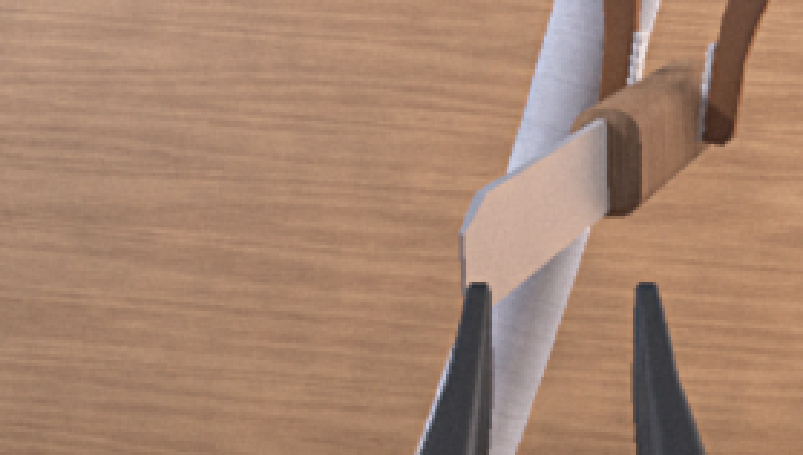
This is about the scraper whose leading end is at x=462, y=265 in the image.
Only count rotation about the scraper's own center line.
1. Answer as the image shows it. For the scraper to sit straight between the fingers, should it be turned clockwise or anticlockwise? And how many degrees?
9° clockwise
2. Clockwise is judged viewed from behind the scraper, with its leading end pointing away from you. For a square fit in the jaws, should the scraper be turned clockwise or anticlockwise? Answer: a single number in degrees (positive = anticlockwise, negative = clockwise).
9
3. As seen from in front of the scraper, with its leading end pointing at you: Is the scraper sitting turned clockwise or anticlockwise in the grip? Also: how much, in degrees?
9° anticlockwise
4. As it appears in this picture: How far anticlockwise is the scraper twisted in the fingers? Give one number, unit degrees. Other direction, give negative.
9
